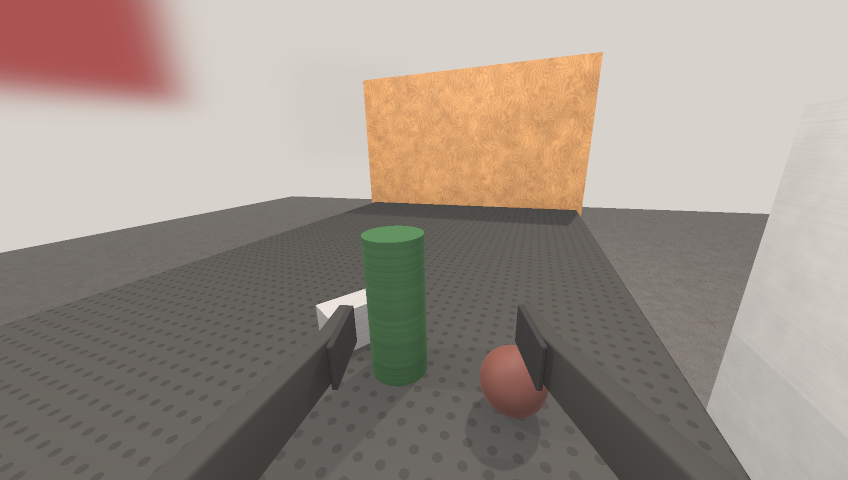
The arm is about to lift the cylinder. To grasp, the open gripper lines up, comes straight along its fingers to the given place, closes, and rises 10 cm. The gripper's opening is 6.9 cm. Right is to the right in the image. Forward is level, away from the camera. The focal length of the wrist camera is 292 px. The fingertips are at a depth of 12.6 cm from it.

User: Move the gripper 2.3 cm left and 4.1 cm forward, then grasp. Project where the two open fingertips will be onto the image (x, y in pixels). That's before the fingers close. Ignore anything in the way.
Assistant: [331, 283] and [453, 282]

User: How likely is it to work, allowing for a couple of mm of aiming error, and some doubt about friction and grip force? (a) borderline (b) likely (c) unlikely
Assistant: a

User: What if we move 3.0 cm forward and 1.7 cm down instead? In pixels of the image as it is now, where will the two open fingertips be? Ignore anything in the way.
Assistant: [370, 319] and [497, 319]

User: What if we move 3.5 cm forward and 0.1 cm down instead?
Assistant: [370, 288] and [496, 287]

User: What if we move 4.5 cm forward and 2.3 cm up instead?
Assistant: [369, 242] and [494, 240]

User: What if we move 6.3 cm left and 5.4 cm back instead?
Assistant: [68, 444] and [330, 447]
